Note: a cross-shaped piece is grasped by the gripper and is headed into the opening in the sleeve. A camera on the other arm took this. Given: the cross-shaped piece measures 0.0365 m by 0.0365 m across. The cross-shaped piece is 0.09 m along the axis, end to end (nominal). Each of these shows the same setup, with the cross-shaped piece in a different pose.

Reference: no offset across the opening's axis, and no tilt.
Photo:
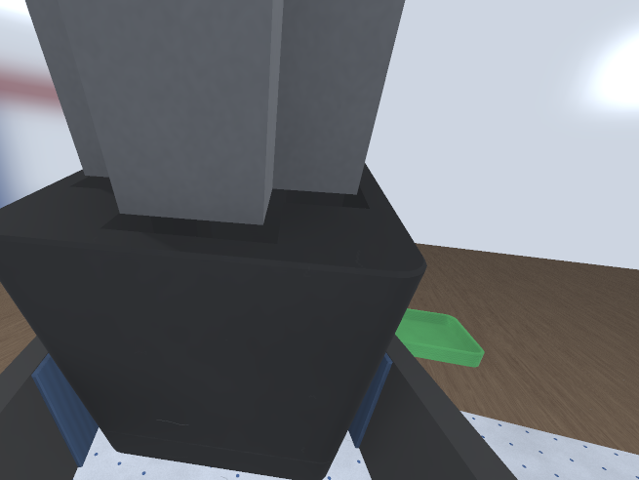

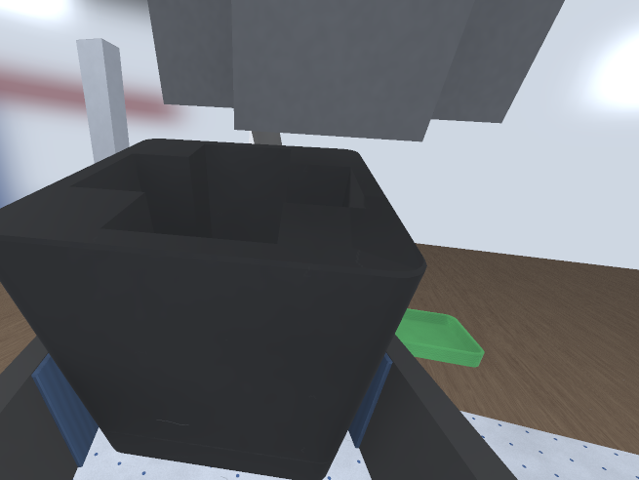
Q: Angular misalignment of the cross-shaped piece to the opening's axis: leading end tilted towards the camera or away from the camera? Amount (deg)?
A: Away, 2°
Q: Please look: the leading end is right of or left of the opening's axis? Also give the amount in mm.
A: Right, 12.7 mm
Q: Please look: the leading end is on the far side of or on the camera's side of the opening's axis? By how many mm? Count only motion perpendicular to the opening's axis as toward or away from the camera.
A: Camera's side, 0.8 mm
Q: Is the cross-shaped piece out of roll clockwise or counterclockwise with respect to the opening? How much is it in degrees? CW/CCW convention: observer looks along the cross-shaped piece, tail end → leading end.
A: Clockwise, 1°

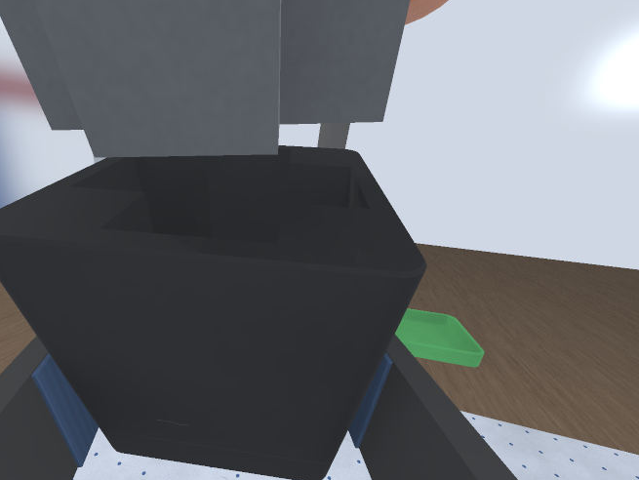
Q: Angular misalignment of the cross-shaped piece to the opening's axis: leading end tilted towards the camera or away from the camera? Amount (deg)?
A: Away, 2°
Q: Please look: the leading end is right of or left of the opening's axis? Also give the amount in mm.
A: Left, 0.5 mm
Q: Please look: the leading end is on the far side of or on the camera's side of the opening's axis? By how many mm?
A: Camera's side, 2.5 mm
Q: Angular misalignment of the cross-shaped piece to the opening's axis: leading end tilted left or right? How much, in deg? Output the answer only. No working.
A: Right, 4°
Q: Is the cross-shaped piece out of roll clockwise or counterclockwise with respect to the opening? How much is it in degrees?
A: Counterclockwise, 3°

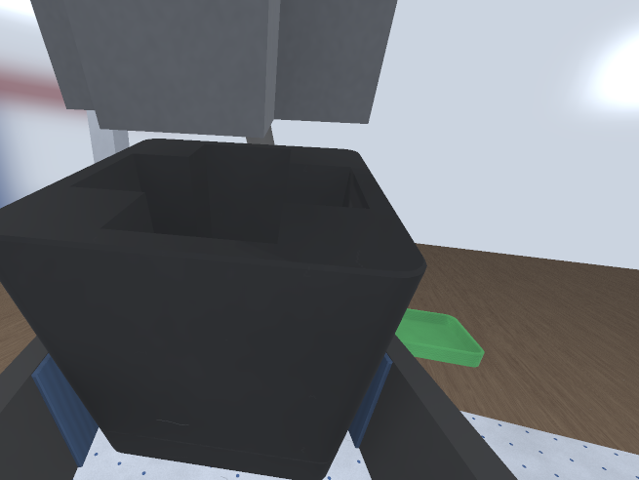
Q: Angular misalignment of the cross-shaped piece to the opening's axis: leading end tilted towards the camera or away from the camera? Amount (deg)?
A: 0°
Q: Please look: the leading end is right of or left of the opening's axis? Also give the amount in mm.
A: Left, 0.1 mm
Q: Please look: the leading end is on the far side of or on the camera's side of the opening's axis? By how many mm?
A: Far side, 1.3 mm
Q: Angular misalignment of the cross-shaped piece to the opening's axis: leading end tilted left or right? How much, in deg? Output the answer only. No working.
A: 0°
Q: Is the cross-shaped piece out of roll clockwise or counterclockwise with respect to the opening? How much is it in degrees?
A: 0°

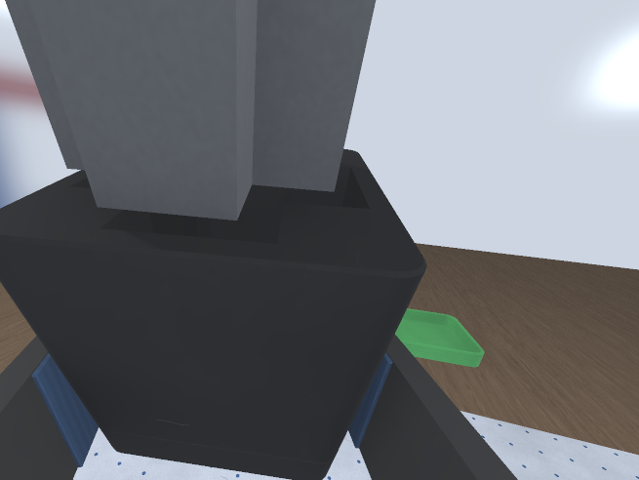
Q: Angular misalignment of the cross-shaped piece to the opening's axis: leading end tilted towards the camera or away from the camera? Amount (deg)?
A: Away, 1°
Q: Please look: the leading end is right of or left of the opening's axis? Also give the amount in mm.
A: Left, 2.5 mm
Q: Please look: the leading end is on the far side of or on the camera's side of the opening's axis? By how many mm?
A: Far side, 1.2 mm
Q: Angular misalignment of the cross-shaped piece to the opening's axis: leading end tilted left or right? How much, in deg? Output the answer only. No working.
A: Left, 1°
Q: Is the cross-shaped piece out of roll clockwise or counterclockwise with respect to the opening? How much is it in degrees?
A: 0°

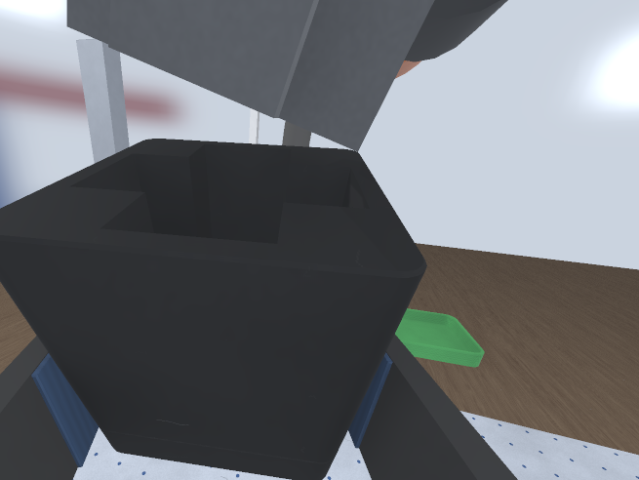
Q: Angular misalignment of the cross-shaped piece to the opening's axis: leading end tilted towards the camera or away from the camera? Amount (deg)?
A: Towards, 3°
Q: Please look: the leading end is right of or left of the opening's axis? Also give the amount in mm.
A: Right, 0.9 mm
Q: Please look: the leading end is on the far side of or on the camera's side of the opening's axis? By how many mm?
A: Far side, 3.2 mm
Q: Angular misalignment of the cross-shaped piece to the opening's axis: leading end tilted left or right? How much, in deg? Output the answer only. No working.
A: Left, 19°
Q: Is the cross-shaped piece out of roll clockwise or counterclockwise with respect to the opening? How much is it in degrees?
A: 0°

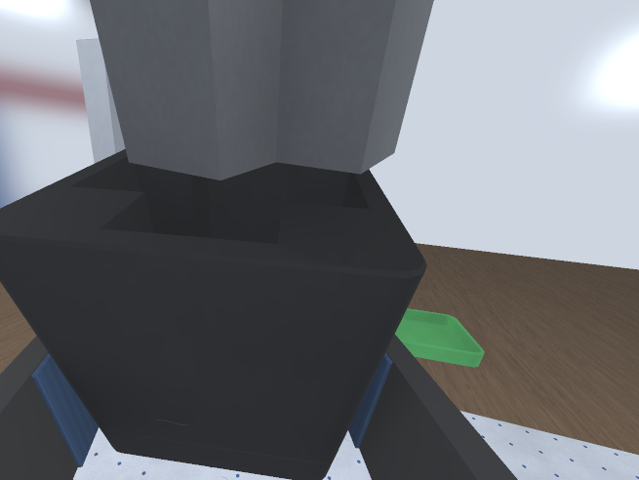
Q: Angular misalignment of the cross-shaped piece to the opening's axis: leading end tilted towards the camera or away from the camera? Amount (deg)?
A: Towards, 3°
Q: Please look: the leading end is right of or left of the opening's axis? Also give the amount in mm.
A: Right, 5.1 mm
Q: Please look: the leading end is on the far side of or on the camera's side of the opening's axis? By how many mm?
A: Far side, 3.0 mm
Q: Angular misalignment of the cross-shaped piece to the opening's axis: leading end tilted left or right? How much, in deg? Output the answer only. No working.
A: Right, 1°
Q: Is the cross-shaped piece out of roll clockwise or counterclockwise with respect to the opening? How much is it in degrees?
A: Clockwise, 27°
